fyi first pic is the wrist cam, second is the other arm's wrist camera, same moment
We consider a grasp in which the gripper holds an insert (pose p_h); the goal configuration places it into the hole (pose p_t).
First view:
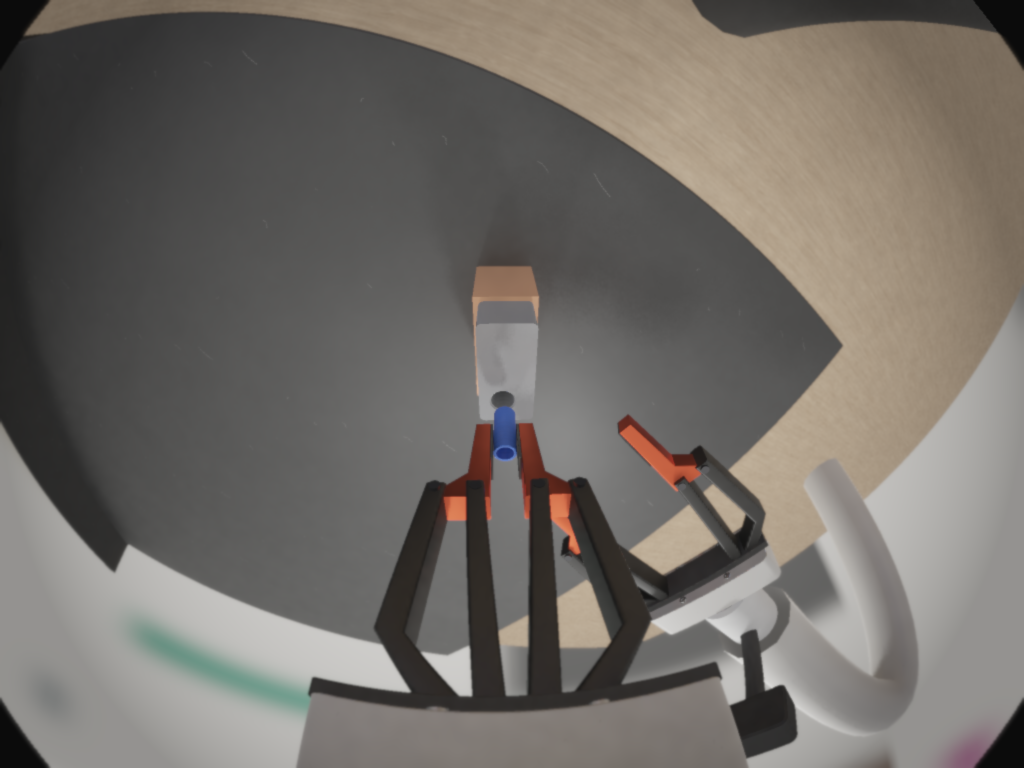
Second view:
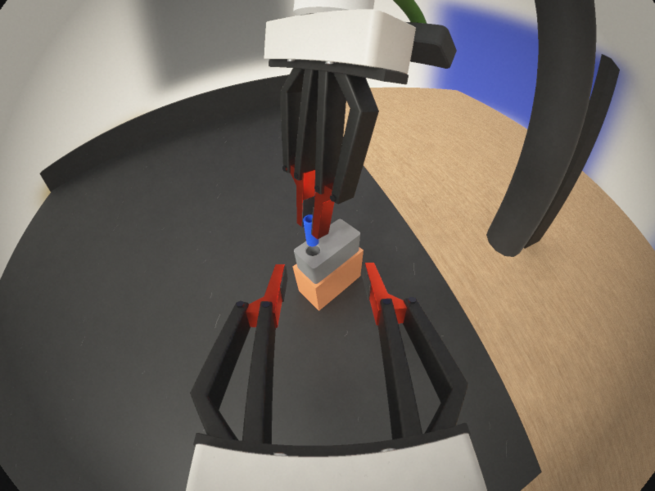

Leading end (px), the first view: [504, 414]
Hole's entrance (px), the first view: [502, 401]
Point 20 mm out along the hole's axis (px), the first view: [503, 427]
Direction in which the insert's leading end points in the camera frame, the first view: [-0.02, -0.60, 0.80]
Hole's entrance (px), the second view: [313, 249]
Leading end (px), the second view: [312, 241]
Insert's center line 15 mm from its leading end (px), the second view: [311, 229]
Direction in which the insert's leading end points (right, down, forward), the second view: [0.03, 0.69, 0.73]
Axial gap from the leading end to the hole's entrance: 11.2 mm
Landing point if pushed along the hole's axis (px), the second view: [313, 250]
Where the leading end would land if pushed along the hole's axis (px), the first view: [504, 400]
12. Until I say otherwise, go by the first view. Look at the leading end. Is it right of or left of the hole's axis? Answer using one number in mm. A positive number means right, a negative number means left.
0.7
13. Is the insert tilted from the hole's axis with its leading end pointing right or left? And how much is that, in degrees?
Right, 1°
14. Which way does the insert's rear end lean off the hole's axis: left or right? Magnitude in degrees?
Left, 1°
